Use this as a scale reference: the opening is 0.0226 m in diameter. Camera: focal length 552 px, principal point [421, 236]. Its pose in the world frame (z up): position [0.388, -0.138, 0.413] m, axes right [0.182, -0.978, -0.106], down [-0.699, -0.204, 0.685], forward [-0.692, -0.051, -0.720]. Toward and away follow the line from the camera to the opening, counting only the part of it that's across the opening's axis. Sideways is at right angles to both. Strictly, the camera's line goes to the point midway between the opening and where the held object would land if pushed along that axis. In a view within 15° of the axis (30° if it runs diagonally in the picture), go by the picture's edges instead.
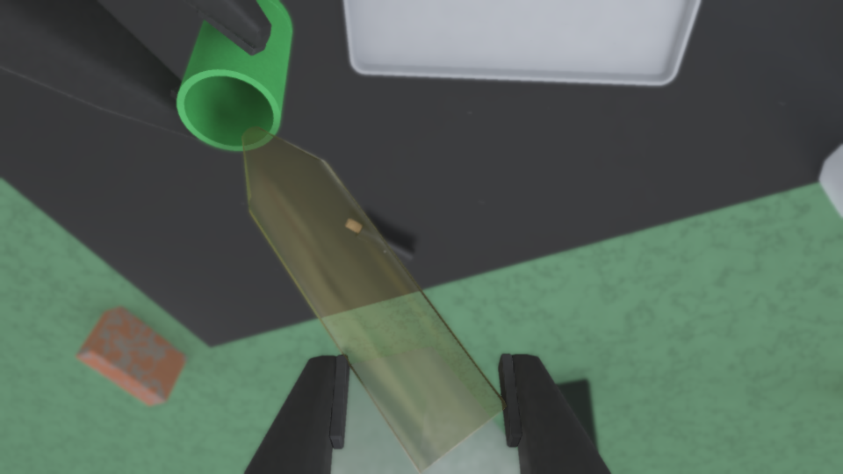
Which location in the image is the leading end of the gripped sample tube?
[252, 134]
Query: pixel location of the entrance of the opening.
[229, 113]
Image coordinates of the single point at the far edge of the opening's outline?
[223, 144]
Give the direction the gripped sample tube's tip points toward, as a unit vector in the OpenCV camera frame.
[-0.58, -0.75, 0.33]
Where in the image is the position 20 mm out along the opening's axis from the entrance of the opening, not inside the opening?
[217, 163]
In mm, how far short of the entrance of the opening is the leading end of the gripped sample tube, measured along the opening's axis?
10 mm
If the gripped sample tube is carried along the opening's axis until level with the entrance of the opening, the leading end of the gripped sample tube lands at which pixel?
[256, 110]
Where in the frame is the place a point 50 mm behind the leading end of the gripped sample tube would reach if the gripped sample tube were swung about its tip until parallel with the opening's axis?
[221, 299]
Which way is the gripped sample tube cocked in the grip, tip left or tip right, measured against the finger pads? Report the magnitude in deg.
left, 34.7 deg
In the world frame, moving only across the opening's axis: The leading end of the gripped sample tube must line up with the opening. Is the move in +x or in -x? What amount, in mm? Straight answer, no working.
-x, 2 mm
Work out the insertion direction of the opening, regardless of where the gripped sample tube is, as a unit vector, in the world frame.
[0.07, 0.20, -0.98]
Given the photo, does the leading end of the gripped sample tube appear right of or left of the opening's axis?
right
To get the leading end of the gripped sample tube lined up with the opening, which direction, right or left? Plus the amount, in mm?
left, 6 mm
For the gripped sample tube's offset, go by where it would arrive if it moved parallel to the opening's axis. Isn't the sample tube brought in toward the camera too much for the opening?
Yes
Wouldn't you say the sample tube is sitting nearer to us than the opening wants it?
Yes
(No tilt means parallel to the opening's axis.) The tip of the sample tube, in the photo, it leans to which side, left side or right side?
left
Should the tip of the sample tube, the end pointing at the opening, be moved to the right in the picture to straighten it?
Yes
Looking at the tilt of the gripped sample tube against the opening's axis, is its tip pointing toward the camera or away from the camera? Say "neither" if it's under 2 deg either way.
neither
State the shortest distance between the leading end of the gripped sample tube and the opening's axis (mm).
7 mm
